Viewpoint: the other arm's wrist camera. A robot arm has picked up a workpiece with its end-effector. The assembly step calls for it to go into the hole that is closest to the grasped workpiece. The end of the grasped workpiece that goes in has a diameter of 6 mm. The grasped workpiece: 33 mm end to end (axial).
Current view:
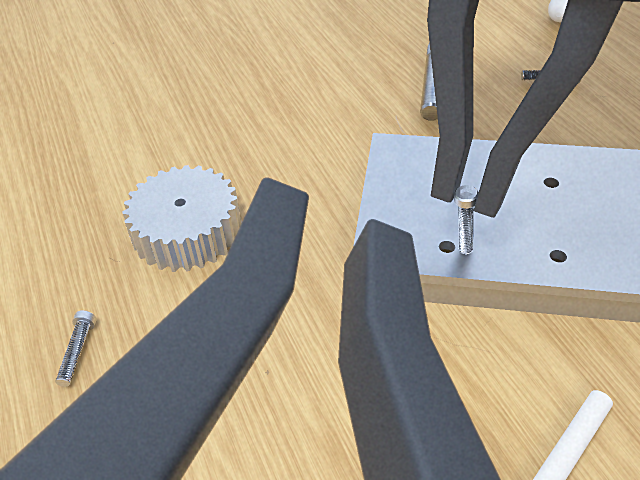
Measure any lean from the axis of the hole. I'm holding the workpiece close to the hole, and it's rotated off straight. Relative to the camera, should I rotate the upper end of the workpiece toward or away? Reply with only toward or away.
away
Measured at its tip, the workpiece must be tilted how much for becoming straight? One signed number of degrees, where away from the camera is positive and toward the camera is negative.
-2°
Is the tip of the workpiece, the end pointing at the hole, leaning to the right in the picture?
Yes
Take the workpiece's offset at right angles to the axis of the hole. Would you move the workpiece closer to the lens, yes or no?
No
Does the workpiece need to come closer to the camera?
No.
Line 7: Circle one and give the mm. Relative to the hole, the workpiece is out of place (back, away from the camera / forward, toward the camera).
Forward, toward the camera, 1.3 mm
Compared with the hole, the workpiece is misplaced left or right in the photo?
Right
